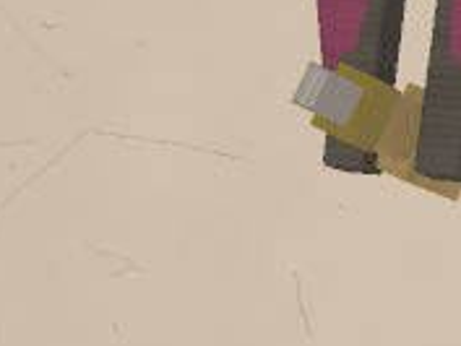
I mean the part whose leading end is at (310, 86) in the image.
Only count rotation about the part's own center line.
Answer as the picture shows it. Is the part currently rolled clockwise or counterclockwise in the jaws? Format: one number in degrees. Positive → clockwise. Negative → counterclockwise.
20
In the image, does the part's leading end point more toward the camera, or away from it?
toward
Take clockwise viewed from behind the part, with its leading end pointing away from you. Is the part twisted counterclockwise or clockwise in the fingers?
counterclockwise
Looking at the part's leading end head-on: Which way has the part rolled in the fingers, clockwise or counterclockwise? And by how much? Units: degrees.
clockwise, 20°
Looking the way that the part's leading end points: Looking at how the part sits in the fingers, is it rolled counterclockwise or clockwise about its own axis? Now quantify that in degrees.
counterclockwise, 20°
